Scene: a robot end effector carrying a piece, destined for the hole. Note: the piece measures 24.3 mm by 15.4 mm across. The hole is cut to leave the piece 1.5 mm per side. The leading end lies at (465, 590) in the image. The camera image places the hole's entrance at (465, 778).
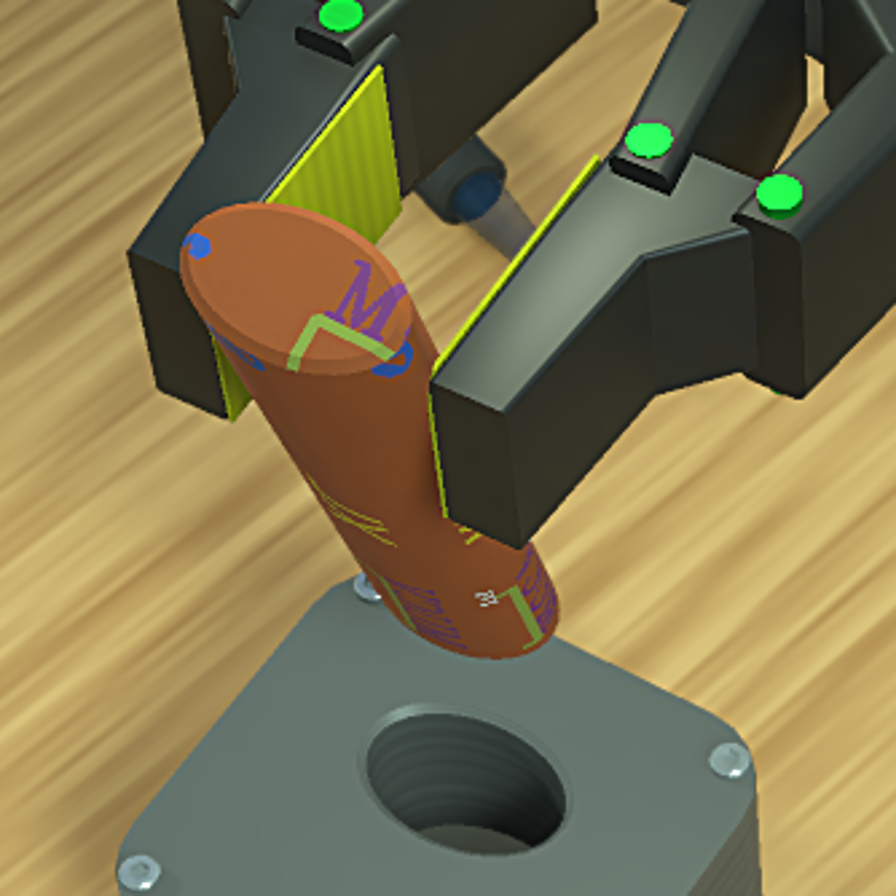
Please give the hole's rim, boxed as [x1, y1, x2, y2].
[365, 709, 565, 849]

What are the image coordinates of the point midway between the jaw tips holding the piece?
(325, 401)

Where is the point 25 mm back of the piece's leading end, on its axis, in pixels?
(429, 526)

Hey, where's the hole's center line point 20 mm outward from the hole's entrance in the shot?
(451, 686)

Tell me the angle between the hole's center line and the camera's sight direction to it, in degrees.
34.2

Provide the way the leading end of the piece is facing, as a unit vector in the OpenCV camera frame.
[0.09, 0.28, 0.96]

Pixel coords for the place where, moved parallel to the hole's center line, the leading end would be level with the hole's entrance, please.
(491, 771)

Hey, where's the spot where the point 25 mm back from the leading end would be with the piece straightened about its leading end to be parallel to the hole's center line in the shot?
(447, 458)

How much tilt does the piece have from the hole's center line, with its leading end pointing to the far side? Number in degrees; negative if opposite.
+18.7

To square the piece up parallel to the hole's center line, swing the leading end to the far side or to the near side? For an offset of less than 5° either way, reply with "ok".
Near side

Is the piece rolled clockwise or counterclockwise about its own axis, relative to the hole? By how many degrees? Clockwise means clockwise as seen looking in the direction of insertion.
2.1° counterclockwise

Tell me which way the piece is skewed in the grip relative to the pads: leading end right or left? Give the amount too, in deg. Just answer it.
5.9° left
